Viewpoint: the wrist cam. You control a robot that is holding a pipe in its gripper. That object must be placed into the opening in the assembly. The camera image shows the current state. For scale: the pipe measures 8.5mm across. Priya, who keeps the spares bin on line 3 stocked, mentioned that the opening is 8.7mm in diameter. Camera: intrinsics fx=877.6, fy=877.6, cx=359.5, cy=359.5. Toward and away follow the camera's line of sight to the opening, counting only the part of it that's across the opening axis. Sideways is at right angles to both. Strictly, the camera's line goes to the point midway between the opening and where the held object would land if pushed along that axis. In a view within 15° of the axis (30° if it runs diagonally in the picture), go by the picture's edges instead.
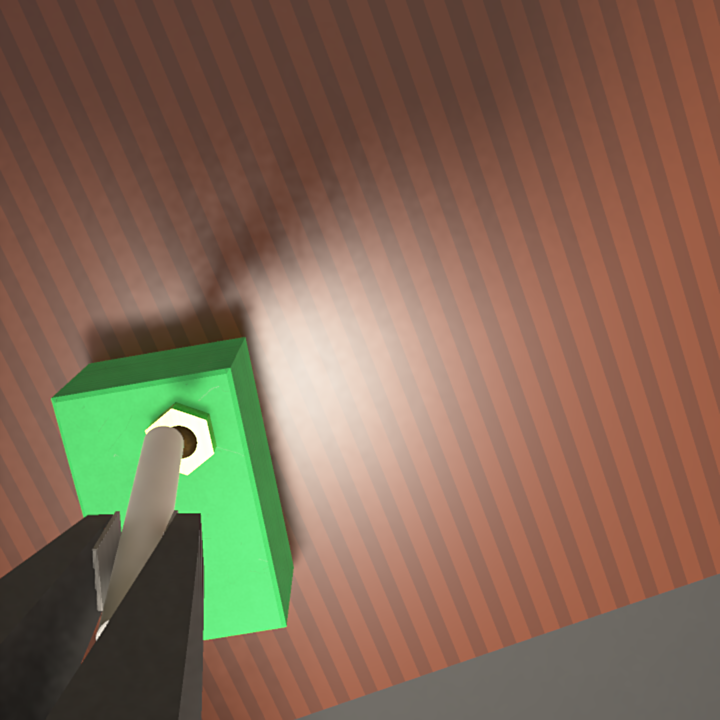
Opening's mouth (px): (179, 442)
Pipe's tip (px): (163, 443)
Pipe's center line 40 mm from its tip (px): (144, 545)
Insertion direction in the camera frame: [-0.01, -0.26, 0.97]
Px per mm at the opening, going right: 4.2
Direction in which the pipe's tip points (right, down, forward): [-0.12, -0.35, 0.93]
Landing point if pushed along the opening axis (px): (181, 413)
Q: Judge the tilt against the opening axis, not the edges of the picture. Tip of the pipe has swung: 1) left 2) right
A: 1
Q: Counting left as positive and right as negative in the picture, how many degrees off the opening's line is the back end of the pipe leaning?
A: -8°
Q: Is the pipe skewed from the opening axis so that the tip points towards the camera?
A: Yes
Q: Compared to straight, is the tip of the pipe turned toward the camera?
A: Yes
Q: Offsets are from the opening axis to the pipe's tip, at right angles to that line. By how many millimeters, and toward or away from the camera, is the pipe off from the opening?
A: 7 mm toward the camera.
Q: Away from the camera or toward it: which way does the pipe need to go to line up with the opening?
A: away
